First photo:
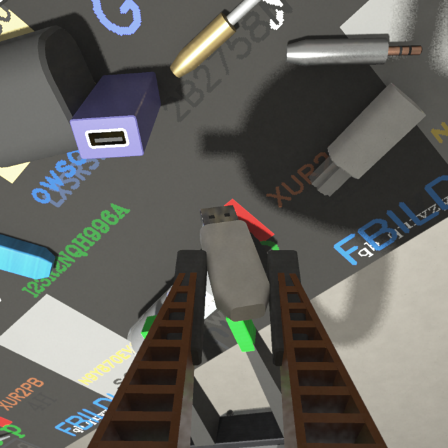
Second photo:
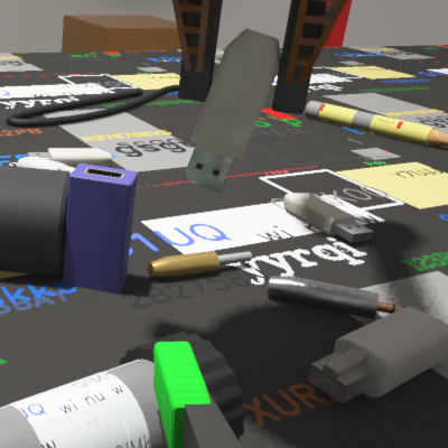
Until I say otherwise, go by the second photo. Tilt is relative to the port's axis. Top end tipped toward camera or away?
toward
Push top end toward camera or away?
away
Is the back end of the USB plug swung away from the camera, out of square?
No
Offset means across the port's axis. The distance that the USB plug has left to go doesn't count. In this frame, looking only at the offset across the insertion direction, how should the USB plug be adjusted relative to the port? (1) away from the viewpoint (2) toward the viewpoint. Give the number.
1
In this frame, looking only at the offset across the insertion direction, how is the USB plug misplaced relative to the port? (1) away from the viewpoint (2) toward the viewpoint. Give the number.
2
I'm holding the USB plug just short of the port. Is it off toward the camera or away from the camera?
It's off toward the camera.
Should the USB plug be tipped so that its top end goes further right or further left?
left
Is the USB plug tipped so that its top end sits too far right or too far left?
right
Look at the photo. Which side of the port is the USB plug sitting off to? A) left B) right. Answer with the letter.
B
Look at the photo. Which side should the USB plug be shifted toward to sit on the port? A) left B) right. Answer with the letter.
A
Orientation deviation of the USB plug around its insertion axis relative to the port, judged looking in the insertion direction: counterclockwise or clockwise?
clockwise
